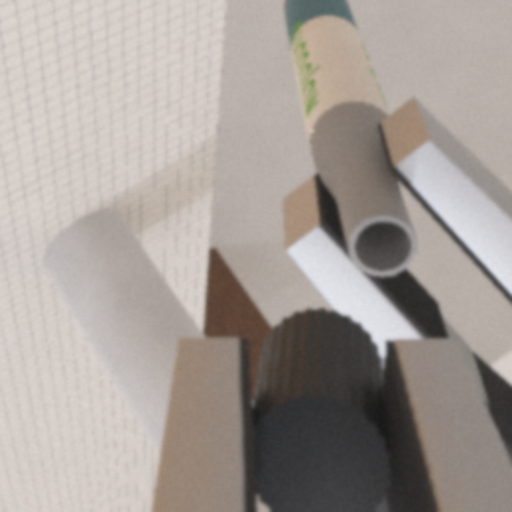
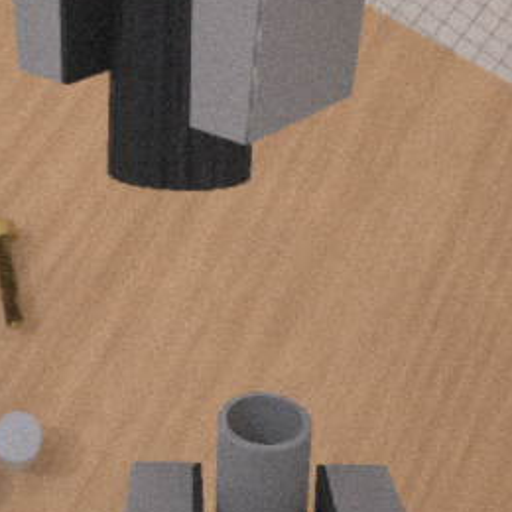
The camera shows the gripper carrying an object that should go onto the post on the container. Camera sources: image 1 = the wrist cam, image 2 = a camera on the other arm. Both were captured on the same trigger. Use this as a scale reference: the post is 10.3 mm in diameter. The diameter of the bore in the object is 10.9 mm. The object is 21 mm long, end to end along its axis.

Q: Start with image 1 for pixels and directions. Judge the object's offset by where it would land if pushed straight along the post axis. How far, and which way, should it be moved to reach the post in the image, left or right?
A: 11.6 mm right

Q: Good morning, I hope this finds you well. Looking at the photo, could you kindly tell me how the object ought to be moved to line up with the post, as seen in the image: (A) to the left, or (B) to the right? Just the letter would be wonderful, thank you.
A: B

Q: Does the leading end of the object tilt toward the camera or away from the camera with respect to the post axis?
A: Away

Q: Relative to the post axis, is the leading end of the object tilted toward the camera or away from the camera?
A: Away

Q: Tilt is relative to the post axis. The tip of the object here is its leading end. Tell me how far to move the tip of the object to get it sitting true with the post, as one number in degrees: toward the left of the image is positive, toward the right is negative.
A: 4.6°

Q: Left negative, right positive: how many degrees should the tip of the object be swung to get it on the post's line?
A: -4.6°
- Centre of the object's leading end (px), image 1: (321, 366)
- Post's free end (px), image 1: (383, 246)
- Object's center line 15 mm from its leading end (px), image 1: (318, 432)
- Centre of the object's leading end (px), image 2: (178, 173)
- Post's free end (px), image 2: (264, 419)
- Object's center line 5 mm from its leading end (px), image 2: (180, 128)
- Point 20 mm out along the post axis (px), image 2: (271, 256)
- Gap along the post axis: 26.1 mm
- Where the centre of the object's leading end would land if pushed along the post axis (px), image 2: (176, 380)
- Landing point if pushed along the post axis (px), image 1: (304, 253)

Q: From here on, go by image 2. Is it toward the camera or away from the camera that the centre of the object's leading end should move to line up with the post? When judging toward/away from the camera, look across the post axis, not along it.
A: Toward

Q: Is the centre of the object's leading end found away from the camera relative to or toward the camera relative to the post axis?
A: Away

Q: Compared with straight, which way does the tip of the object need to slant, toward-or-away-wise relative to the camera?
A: Away from the camera
